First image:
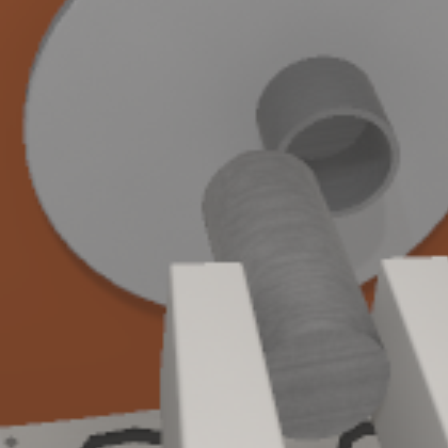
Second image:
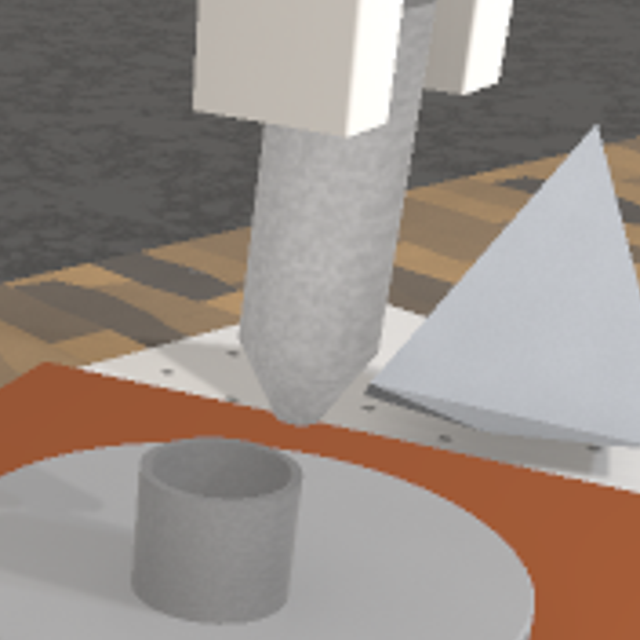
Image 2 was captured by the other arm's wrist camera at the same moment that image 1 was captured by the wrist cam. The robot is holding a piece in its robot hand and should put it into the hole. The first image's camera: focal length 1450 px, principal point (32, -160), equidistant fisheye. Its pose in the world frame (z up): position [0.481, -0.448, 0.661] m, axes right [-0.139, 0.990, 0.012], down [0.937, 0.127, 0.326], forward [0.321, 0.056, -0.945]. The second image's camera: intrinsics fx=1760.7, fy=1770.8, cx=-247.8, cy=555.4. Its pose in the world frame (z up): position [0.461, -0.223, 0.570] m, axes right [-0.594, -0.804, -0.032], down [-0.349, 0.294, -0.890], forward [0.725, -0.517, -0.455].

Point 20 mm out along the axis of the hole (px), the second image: (235, 313)
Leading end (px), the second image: (297, 416)
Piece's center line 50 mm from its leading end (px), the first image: (317, 376)
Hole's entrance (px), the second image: (220, 469)
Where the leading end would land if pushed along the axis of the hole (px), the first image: (246, 155)
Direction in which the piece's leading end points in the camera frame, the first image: [-0.03, -0.29, 0.96]
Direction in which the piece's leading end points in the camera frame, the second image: [0.02, 0.87, 0.49]
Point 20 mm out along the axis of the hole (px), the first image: (364, 239)
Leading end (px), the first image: (249, 166)
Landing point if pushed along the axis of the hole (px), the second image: (294, 439)

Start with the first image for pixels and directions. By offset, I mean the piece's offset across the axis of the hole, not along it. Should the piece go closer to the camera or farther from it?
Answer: Farther

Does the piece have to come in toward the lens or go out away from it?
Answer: out
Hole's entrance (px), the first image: (336, 164)

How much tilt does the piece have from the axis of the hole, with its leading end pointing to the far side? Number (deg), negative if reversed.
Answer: 1.7

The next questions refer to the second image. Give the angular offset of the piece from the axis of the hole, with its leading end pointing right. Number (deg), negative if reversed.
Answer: -1.4

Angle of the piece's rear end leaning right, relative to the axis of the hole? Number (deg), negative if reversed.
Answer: 1.4
